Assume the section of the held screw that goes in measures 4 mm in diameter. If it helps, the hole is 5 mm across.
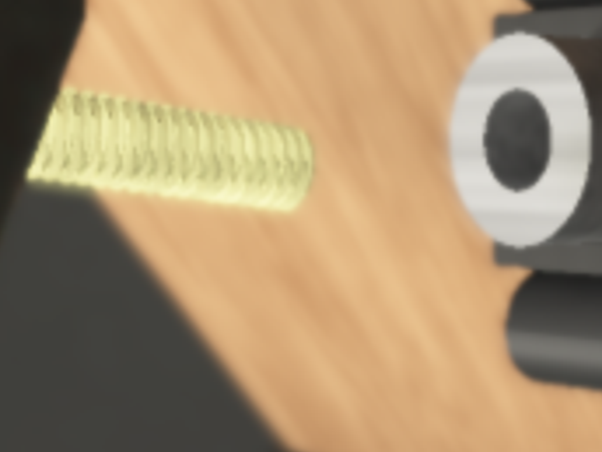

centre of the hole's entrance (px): (517,140)
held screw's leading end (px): (293,169)
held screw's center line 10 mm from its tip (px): (83,137)
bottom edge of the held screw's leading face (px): (288,211)
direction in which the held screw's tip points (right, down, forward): [0.69, 0.14, 0.71]
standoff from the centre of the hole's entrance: 9.3 mm
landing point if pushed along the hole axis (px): (453,166)
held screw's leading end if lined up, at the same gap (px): (355,140)
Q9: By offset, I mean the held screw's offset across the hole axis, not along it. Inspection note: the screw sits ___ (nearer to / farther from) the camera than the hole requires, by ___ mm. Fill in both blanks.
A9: Farther from, 4.8 mm
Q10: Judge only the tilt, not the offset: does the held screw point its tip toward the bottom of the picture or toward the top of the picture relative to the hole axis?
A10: down
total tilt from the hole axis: 8 degrees
